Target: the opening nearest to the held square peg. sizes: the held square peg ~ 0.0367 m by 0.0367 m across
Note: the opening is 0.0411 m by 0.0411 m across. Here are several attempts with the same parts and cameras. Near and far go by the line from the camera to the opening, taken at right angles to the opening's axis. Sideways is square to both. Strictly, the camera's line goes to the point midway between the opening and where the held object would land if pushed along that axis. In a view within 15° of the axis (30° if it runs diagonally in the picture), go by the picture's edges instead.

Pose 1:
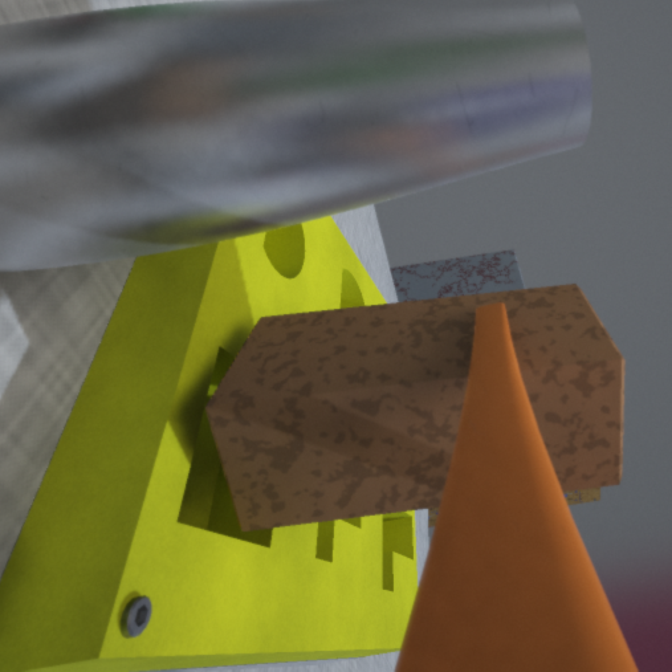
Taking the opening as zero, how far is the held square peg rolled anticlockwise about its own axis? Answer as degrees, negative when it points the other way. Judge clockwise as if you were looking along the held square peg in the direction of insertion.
-29.3
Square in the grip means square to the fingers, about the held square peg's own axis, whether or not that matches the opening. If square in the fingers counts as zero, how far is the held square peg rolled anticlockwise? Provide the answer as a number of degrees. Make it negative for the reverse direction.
0.3
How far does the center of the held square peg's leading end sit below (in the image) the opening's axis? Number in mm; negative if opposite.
-7.9
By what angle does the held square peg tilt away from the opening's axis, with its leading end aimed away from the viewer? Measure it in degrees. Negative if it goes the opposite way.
-9.0
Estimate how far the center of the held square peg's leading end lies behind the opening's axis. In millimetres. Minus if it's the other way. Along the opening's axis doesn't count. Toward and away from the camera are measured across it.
-7.8
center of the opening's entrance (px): (245, 447)
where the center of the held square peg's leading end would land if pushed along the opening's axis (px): (227, 419)

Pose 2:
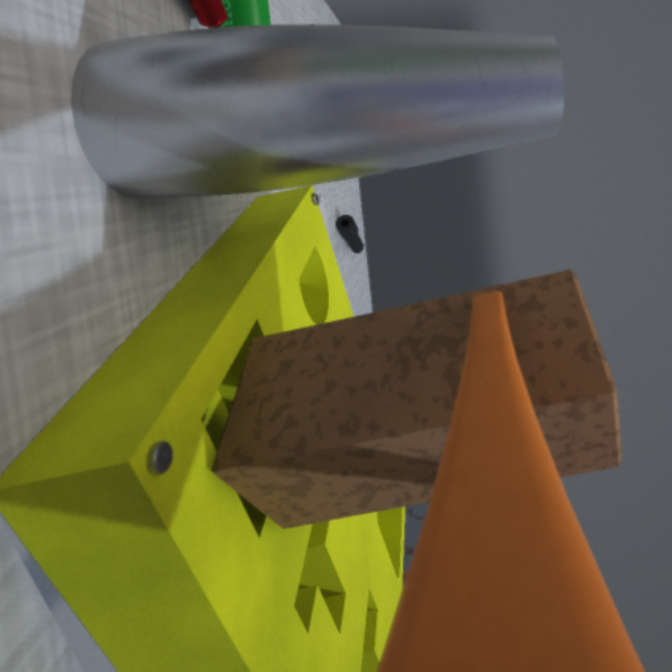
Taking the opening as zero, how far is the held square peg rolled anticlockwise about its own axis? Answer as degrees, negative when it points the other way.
17.0
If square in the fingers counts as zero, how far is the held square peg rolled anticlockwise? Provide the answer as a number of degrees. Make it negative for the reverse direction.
19.9
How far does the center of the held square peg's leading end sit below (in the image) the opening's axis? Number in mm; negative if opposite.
3.7
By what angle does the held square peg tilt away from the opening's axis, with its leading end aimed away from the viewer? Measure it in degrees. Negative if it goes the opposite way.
4.8
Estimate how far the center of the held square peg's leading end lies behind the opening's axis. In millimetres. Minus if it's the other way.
-1.4
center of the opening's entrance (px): (258, 419)
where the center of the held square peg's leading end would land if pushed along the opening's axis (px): (256, 433)

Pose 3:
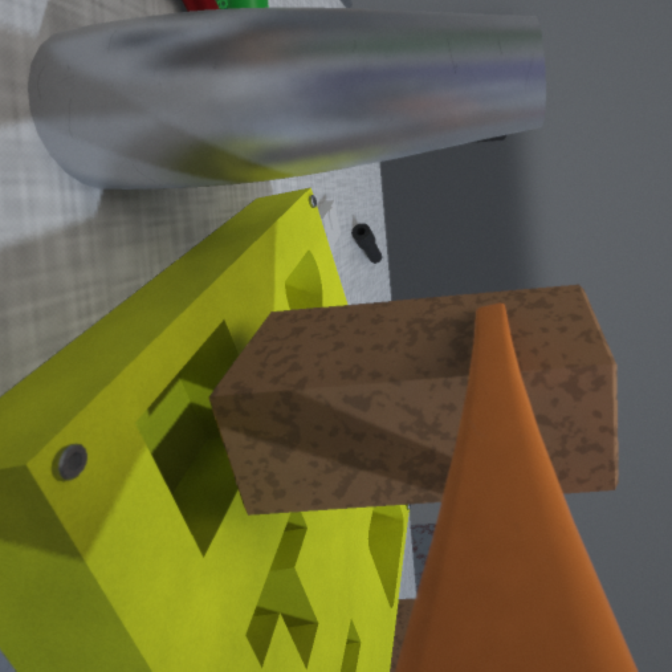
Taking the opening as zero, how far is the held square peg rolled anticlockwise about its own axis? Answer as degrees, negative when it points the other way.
0.0
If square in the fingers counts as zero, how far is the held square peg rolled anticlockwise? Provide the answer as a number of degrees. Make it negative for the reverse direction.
-0.1
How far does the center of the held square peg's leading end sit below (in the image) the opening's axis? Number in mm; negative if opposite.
-3.7
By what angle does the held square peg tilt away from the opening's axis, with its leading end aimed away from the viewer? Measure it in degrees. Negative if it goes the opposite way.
-2.8
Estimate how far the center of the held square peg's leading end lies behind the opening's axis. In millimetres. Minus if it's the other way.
4.7
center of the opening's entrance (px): (215, 426)
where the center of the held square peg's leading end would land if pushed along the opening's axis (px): (225, 410)

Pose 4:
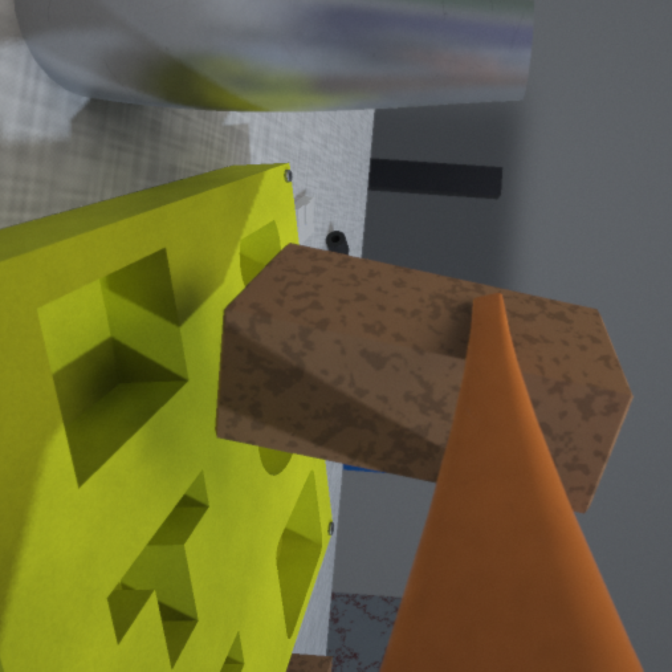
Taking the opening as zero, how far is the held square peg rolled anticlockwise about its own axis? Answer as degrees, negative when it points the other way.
6.9
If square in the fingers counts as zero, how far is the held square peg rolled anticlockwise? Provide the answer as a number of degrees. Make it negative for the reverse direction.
-0.6
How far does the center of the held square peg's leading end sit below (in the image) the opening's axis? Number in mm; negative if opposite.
-4.2
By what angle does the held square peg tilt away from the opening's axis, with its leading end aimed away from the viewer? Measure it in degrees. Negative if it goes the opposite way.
-7.3
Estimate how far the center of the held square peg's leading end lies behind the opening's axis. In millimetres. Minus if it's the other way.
10.8
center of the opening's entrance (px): (127, 351)
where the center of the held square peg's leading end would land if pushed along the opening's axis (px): (158, 333)

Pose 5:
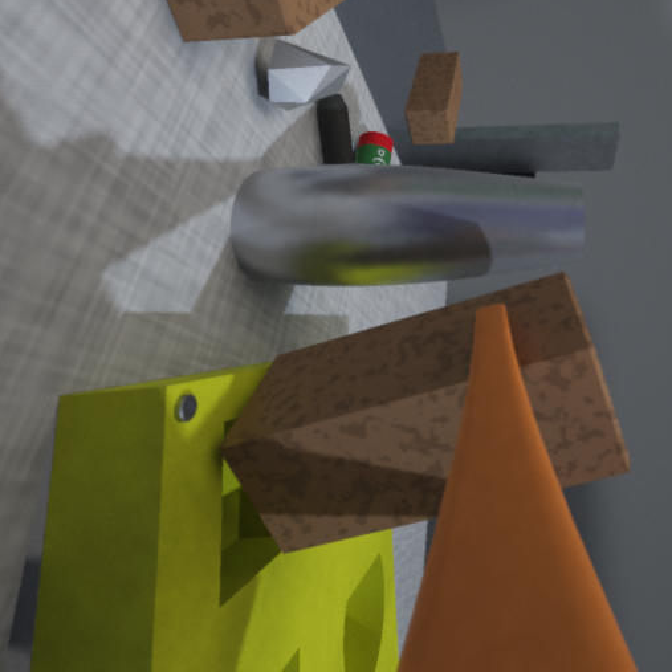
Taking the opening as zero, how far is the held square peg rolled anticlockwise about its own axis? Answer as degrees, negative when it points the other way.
32.7
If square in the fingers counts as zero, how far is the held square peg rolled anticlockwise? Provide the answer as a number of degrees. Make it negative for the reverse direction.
-0.2
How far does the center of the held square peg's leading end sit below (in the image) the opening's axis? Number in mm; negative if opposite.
-9.3
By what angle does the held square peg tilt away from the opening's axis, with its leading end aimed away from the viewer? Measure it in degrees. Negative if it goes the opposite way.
5.6
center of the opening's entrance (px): (265, 484)
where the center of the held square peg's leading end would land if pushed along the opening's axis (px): (263, 448)

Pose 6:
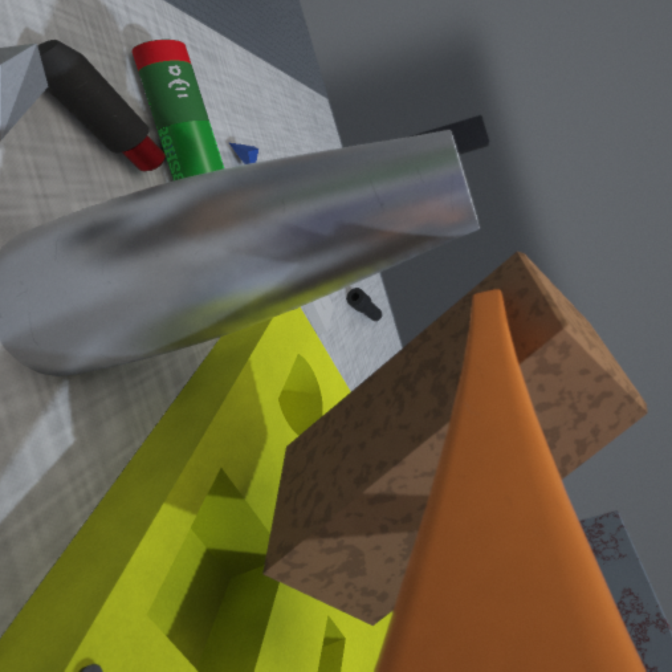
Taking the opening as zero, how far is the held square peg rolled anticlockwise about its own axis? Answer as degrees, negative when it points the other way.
7.3
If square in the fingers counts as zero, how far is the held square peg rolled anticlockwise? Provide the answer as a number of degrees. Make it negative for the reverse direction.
6.1
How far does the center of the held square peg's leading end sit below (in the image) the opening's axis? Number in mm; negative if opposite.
-2.6
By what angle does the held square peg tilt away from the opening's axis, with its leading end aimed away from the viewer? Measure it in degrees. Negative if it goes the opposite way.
11.4
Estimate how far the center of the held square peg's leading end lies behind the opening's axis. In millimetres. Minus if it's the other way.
4.3
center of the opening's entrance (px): (229, 580)
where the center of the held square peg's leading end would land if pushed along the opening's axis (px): (238, 565)

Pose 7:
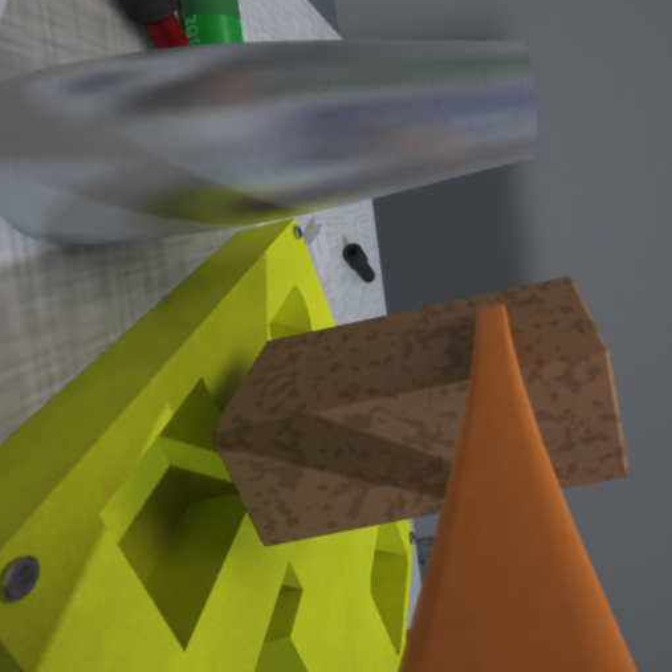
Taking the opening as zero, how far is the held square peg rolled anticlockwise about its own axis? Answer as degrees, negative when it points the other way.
0.0
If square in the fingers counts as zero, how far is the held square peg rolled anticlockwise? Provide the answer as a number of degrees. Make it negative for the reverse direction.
0.0
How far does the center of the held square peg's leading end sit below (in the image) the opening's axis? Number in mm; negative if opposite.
-11.4
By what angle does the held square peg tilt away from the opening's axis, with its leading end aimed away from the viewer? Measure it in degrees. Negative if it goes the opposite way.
-0.6
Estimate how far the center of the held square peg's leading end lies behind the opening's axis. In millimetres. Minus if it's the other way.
12.8
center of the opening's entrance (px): (194, 499)
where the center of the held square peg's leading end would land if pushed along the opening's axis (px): (224, 443)

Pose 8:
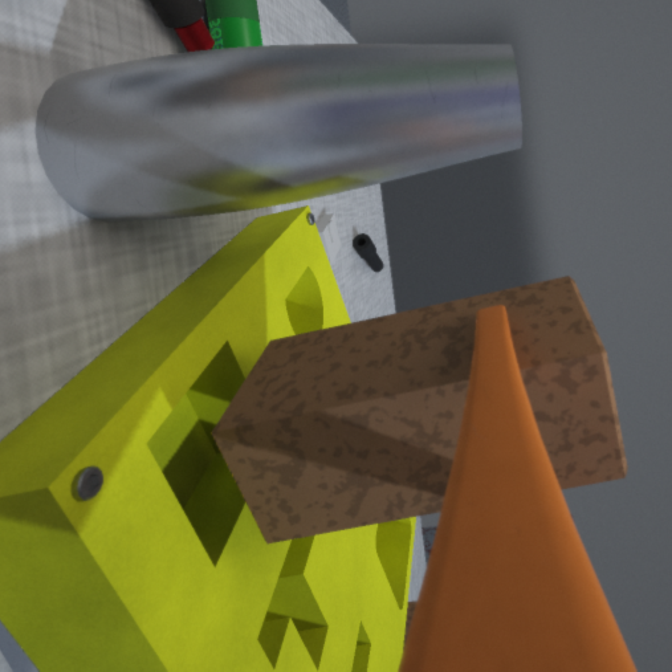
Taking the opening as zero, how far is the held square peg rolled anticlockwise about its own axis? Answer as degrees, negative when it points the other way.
0.0
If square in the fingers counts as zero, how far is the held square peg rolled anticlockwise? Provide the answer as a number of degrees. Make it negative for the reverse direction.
0.0
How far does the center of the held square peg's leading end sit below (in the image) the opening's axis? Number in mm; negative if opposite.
0.0
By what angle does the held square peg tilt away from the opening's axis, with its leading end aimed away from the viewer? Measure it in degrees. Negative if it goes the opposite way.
0.0
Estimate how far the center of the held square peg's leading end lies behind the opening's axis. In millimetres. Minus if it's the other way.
0.0
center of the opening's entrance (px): (221, 442)
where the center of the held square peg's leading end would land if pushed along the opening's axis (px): (221, 442)
